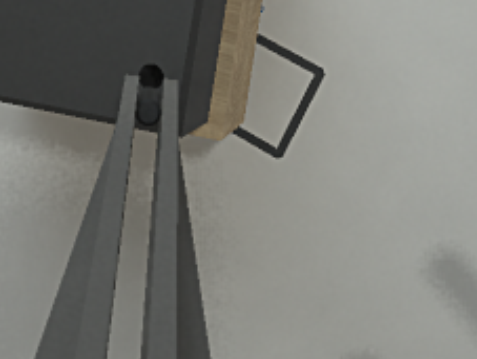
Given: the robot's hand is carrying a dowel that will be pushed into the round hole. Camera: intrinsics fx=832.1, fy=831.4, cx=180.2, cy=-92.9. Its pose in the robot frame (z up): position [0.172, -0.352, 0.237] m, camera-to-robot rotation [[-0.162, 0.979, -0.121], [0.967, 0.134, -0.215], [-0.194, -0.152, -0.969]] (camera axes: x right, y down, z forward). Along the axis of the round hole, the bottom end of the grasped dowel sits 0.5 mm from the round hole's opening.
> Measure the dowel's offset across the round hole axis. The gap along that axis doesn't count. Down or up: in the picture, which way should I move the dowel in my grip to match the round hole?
up

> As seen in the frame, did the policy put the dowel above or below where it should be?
Below

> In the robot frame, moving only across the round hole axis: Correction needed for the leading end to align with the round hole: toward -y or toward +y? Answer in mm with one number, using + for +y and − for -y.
-0.4

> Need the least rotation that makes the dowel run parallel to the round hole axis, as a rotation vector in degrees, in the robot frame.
[13, 2, 0]

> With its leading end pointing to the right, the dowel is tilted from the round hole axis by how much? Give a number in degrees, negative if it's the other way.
-13

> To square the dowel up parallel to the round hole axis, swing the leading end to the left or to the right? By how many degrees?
13 degrees right

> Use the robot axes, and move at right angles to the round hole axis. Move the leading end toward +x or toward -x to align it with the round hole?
-x

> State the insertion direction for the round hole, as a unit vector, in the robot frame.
[0.00, 0.00, -1.00]

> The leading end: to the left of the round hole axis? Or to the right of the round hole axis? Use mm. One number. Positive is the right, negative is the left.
-0.3
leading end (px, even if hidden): (148, 97)
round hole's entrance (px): (151, 76)
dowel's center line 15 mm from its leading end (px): (148, 104)
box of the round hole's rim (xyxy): [138, 63, 163, 90]
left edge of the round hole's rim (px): (138, 76)
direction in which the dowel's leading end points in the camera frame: [-0.04, 0.15, 0.99]
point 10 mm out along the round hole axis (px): (138, 79)
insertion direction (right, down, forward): [0.19, 0.15, 0.97]
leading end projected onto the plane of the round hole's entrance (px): (149, 97)
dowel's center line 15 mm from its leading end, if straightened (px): (129, 103)
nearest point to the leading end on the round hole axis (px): (150, 76)
